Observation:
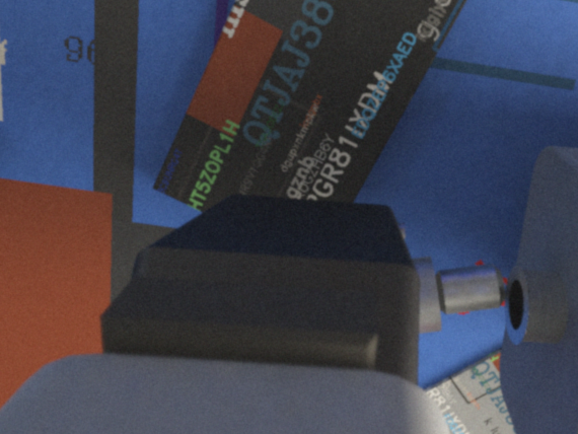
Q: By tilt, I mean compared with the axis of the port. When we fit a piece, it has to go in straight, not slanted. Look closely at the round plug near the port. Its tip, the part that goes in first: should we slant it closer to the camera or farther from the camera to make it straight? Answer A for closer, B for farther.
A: B
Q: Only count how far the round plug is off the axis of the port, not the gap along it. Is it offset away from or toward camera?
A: Away
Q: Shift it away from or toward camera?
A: Toward
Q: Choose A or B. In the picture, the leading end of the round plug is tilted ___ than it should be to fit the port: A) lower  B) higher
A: B
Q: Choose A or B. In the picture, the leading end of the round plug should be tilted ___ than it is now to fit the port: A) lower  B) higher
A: A
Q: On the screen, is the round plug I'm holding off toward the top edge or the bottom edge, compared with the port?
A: top
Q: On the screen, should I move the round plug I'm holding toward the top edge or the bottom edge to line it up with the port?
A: bottom
